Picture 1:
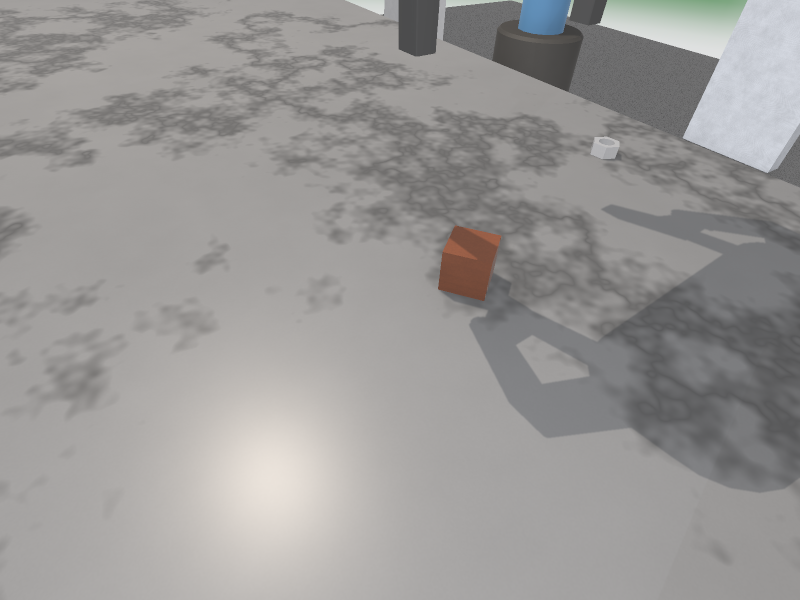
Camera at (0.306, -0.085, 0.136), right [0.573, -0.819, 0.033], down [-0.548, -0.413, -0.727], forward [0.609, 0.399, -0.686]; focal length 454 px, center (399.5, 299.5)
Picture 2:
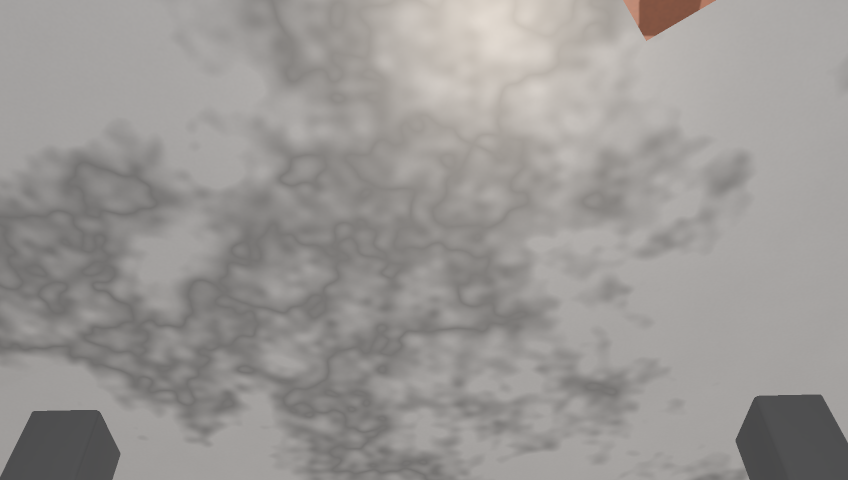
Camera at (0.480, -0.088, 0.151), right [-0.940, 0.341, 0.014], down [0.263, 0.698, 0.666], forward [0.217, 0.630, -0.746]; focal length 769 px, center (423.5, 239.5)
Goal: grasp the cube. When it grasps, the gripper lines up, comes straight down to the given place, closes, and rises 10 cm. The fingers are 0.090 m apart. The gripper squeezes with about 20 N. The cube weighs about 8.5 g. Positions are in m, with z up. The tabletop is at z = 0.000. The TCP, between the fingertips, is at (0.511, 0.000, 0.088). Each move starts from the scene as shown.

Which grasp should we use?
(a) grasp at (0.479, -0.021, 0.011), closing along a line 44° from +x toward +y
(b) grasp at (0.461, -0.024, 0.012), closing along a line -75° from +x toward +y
(b)

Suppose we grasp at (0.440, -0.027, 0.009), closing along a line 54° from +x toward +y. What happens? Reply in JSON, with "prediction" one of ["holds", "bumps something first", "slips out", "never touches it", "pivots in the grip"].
{"prediction": "slips out"}

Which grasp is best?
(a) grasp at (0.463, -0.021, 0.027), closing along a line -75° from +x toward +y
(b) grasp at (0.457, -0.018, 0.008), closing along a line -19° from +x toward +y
(b)

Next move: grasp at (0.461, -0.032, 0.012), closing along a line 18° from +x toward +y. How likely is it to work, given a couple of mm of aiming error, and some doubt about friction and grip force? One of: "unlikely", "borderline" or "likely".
likely

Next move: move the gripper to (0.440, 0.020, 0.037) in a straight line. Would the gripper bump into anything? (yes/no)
no

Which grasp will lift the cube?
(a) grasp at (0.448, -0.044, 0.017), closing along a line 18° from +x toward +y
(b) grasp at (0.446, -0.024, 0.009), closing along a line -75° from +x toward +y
(b)

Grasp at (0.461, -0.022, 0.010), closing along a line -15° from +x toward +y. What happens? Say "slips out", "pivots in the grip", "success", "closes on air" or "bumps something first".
success

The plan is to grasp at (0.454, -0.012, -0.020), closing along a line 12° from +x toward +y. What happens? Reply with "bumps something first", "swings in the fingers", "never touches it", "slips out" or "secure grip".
bumps something first

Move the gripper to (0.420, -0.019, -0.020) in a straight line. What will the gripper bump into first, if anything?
The table
